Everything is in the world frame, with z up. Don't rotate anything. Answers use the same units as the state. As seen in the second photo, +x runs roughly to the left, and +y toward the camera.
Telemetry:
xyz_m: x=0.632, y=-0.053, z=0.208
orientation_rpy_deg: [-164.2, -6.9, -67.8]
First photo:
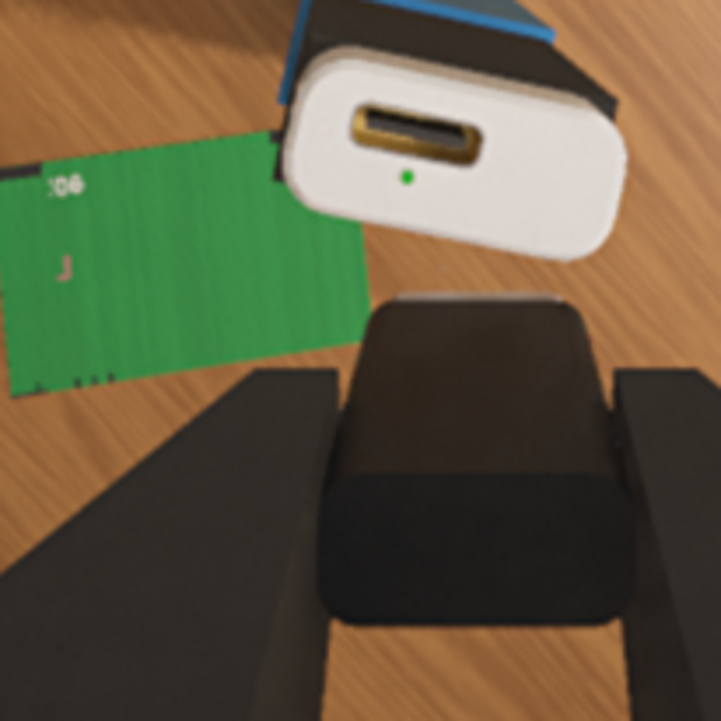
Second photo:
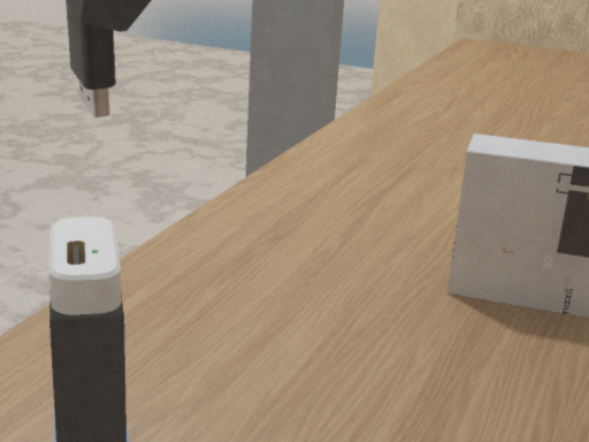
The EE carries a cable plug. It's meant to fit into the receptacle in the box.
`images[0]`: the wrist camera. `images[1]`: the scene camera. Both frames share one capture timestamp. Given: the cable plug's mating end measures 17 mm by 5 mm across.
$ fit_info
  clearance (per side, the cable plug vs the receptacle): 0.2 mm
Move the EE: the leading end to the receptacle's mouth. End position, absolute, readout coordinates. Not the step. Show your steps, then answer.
Now at x=0.632, y=-0.053, z=0.208
Move by x=0.006, y=0.005, z=-0.044
x: 0.632 + 0.006 = 0.638
y: -0.053 + 0.005 = -0.048
z: 0.208 - 0.044 = 0.164
=> x=0.638, y=-0.048, z=0.164
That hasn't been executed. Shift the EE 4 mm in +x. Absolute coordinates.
x=0.636, y=-0.053, z=0.208
